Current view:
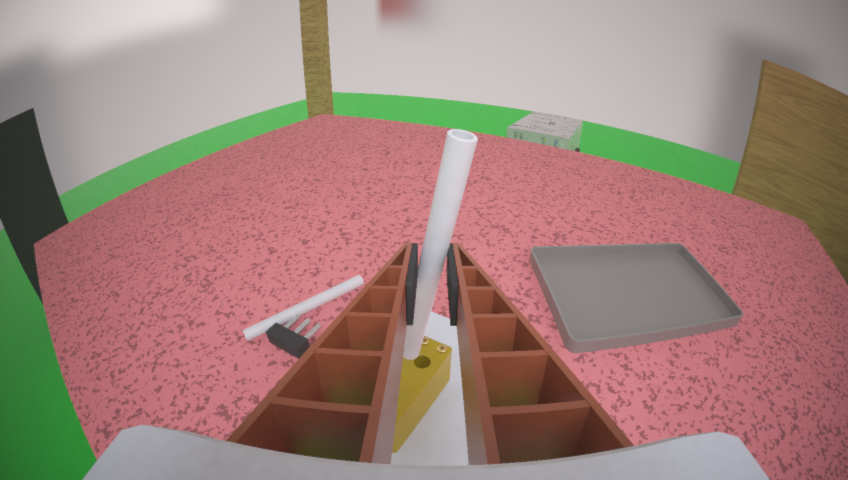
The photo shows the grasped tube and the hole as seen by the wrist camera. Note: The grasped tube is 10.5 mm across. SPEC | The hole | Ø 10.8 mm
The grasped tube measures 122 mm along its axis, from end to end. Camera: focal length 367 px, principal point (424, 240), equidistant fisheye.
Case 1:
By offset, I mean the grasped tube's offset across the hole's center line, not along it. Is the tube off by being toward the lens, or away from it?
Toward the lens, 19 mm.
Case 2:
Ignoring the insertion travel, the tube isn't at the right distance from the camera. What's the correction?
Move it farther from the camera.
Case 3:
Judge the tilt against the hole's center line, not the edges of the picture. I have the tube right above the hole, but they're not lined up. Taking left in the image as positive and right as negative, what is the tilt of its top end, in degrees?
-10°
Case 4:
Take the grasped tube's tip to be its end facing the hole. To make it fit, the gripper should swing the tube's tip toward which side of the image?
Right
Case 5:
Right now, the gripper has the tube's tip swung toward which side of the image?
Left
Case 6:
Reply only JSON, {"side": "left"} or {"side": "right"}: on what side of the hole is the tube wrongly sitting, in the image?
{"side": "left"}
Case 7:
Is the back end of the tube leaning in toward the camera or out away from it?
toward
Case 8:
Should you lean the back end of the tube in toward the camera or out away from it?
away
